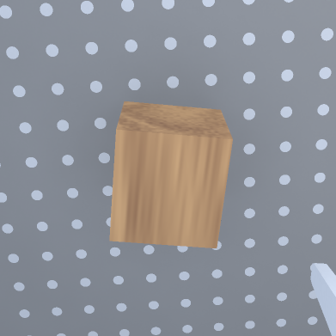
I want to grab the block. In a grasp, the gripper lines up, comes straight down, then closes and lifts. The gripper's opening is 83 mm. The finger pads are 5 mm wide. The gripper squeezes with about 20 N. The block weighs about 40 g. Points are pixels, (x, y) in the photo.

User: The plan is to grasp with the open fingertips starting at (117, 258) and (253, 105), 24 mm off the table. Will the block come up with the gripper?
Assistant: Yes.
